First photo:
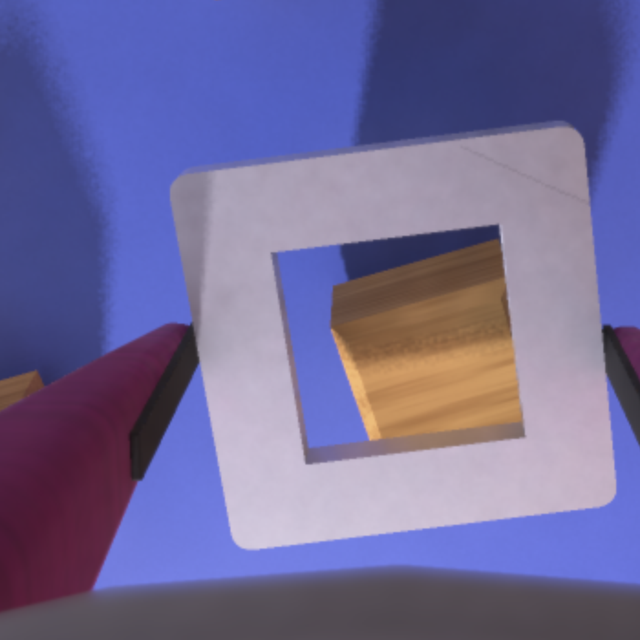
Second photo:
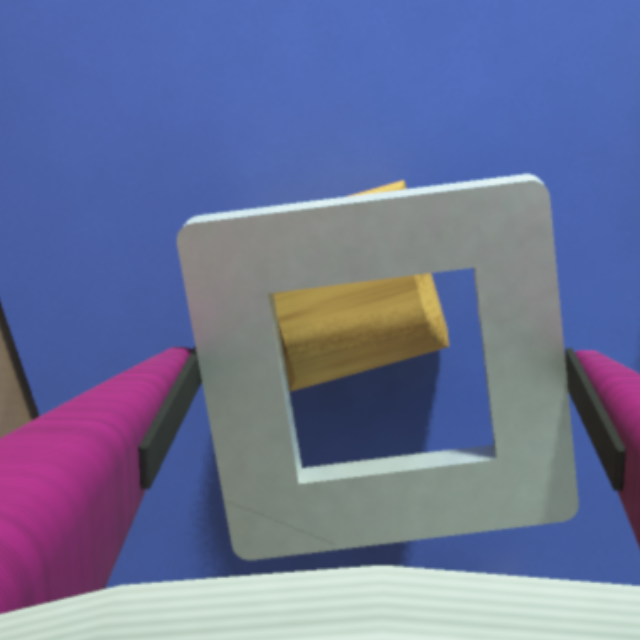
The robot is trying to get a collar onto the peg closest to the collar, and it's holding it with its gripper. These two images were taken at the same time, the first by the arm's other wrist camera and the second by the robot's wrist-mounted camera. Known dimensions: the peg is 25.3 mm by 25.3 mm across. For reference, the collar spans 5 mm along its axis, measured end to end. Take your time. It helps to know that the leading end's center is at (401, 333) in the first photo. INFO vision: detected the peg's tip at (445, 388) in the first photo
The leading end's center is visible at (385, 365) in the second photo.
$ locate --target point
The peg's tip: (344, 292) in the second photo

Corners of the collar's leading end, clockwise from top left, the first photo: (174, 168), (576, 117), (611, 486), (239, 532)
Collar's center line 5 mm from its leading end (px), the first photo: (401, 346)
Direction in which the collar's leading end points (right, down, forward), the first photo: [-0.02, -0.24, 0.97]
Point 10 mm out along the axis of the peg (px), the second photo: (338, 304)
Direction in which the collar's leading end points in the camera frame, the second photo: [-0.02, -0.24, 0.97]
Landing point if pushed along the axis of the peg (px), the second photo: (385, 359)
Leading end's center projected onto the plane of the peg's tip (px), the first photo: (400, 321)
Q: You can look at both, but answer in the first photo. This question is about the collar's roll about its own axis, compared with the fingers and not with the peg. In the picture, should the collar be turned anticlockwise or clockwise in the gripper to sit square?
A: clockwise
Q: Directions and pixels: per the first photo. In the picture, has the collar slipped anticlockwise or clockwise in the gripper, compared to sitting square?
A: anticlockwise
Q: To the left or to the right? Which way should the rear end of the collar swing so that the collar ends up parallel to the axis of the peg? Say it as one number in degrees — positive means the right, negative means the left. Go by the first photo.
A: 1.3
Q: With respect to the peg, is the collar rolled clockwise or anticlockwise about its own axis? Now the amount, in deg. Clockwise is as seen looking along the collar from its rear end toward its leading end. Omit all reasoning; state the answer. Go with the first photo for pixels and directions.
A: Clockwise, 9.1 degrees
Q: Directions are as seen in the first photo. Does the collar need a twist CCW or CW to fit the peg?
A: It needs a 9.1° twist CCW.
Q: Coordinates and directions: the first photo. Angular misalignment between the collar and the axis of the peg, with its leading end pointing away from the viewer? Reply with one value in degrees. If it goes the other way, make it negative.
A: 6.5
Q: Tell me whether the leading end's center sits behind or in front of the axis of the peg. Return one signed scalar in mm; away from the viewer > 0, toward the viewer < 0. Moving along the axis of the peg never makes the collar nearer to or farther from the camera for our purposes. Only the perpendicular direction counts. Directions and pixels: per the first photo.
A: -11
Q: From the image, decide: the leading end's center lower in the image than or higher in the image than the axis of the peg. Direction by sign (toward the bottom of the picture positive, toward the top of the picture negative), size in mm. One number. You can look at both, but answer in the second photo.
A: 10
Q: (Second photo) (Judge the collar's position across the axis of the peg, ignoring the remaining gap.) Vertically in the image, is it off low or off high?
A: Low
